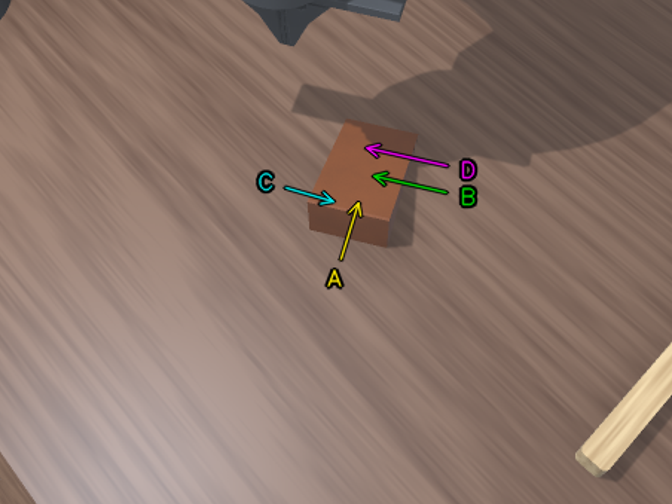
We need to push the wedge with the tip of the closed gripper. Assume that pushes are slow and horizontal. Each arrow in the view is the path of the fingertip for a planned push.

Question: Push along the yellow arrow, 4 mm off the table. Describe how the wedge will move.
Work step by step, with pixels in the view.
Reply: The push goes from [340, 259] to [358, 203].
In the view, it goes mostly up.
The center of mass is at [361, 187]. Projected to the push's height, it's at [360, 194].
The push's line passes through the center of mass.
Pushing up, through the center of mass, slides it with almost no turn.
Answer: It slides along with almost no turn.
